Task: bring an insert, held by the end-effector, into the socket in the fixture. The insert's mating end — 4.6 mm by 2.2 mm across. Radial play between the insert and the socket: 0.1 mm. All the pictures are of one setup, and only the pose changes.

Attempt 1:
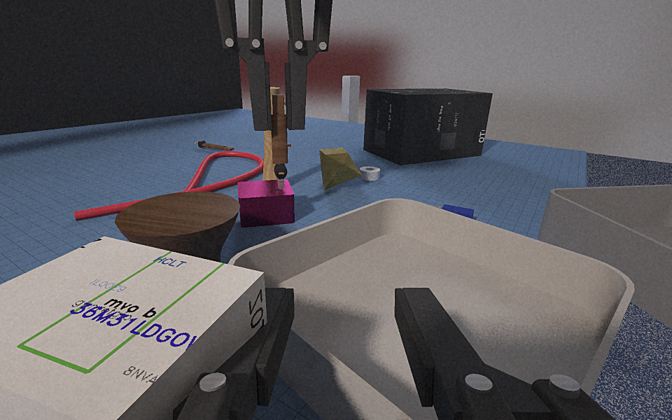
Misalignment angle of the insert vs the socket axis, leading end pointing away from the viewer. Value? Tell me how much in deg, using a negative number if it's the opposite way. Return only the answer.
0
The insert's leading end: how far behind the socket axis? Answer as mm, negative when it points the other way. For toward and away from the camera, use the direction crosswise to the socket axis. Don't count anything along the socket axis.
0.2
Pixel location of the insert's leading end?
[281, 189]
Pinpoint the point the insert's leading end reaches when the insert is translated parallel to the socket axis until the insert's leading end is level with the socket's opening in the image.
[281, 189]

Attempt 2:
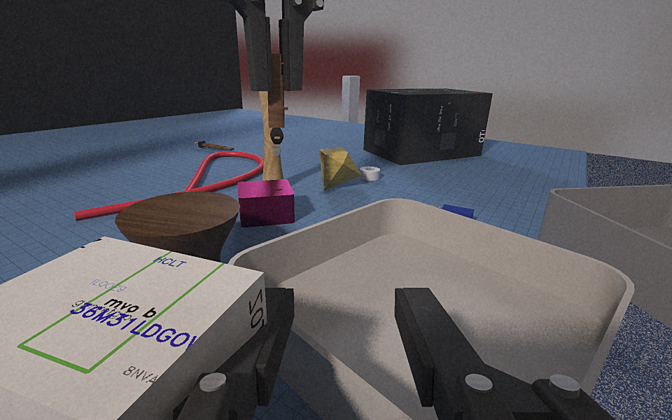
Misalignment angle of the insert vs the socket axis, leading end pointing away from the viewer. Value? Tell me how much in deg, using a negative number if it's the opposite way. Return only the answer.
0
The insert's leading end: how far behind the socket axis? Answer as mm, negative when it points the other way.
1.9
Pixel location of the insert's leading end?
[277, 155]
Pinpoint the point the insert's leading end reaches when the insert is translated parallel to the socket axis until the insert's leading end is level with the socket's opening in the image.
[278, 188]

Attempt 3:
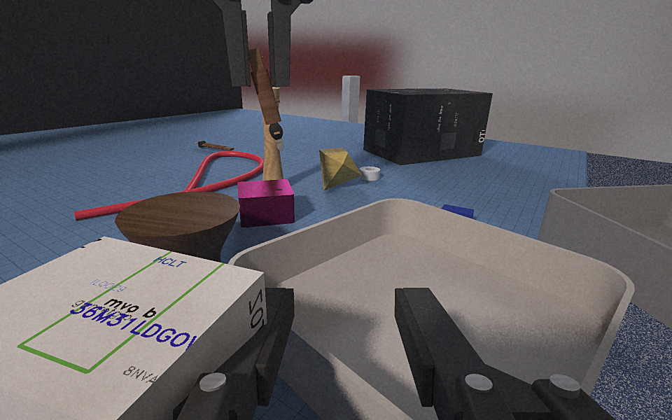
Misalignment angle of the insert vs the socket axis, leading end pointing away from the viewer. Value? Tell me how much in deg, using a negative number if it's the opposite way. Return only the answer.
1
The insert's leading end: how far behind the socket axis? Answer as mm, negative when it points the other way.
0.1
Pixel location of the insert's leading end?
[281, 150]
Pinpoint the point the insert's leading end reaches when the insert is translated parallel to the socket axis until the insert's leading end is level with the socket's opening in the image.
[282, 189]

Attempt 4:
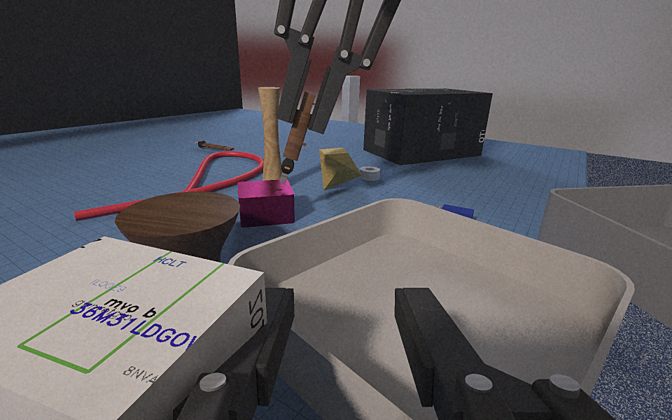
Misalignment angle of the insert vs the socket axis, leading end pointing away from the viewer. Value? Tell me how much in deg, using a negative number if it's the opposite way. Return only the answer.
-1
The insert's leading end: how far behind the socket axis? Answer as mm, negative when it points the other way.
0.5
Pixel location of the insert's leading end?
[282, 183]
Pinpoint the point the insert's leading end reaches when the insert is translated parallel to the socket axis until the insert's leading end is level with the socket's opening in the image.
[282, 189]

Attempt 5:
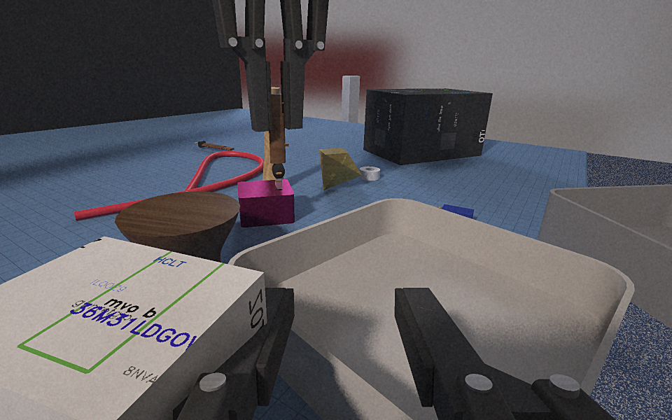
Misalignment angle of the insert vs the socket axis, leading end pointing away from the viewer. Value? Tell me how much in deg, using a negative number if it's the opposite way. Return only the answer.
2
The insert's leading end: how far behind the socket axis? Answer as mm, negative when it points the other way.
0.0
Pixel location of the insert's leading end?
[279, 188]
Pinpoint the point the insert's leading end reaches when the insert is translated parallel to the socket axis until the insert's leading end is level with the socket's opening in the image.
[279, 189]

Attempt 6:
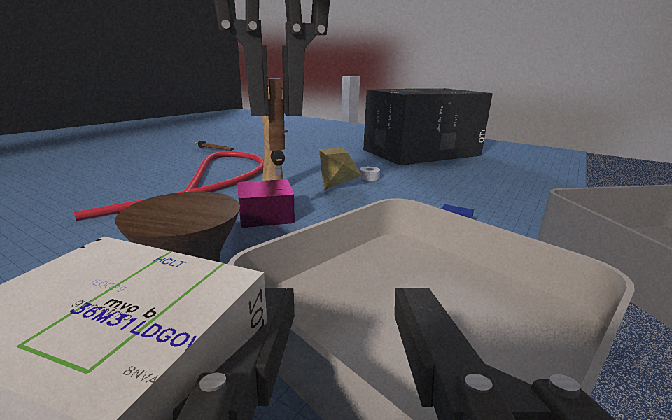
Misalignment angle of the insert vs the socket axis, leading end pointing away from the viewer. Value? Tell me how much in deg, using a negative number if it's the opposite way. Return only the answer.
2
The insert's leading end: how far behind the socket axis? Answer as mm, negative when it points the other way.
1.6
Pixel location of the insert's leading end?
[278, 176]
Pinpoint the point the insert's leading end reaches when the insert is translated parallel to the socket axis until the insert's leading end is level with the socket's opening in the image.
[278, 189]

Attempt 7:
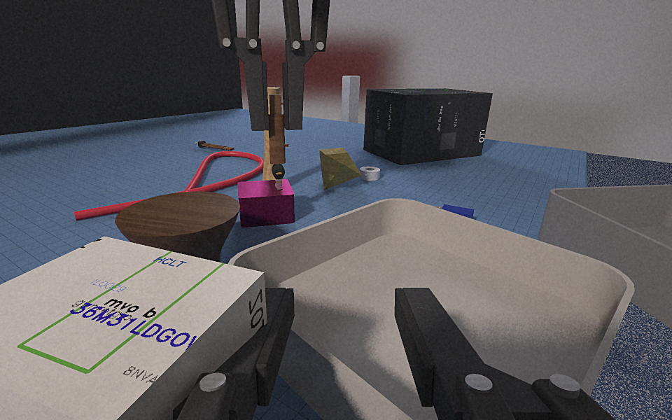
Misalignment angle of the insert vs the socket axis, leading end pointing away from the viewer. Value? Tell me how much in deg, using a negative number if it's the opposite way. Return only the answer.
0
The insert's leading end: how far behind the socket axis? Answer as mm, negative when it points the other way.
0.0
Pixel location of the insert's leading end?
[278, 189]
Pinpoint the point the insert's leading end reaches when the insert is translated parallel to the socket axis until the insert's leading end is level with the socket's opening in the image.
[278, 189]

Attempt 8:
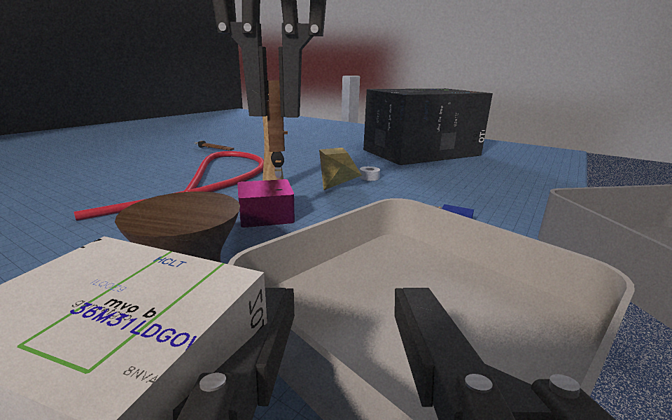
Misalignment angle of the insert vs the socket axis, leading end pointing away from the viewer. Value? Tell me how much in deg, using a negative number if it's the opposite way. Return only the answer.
0
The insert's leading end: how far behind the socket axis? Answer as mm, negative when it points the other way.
0.1
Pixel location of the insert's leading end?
[278, 178]
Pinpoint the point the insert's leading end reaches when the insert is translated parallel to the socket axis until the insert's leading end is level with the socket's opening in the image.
[278, 189]
